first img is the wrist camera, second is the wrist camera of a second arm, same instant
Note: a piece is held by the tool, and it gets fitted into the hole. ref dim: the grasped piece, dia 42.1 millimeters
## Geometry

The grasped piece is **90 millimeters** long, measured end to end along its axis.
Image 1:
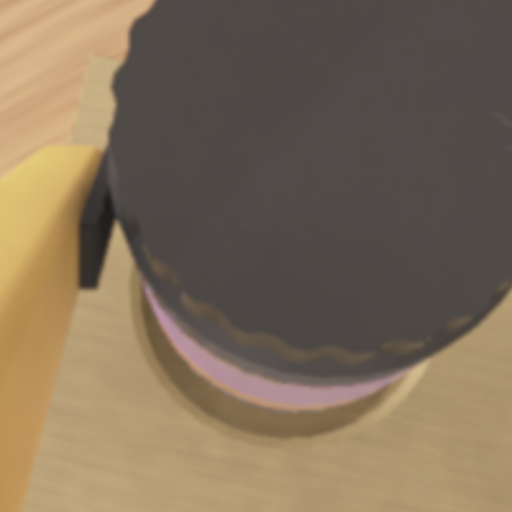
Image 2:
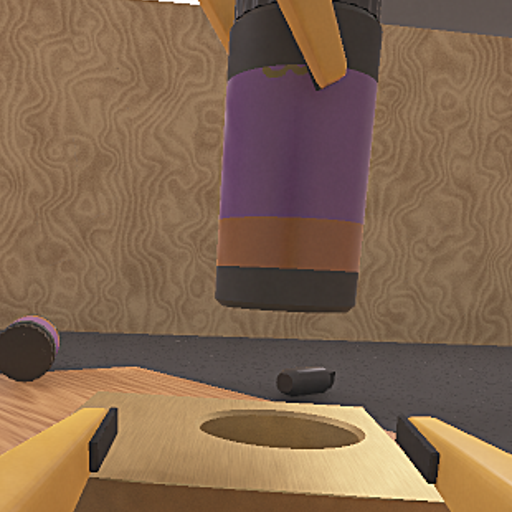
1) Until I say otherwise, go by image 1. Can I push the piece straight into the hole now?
Yes. It's lined up and straight, so slide it straight in.
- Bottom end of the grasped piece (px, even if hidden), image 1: [294, 266]
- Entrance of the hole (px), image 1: [285, 289]
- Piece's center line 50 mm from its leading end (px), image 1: [313, 204]
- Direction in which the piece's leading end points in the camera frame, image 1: [0.05, 0.21, 0.98]
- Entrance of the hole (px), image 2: [278, 426]
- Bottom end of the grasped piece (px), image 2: [283, 308]
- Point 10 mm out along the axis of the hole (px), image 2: [281, 395]
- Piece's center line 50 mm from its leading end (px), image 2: [297, 133]
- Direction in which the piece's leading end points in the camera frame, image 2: [-0.05, 0.98, 0.21]
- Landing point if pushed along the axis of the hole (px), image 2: [274, 426]
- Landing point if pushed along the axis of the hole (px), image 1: [284, 297]
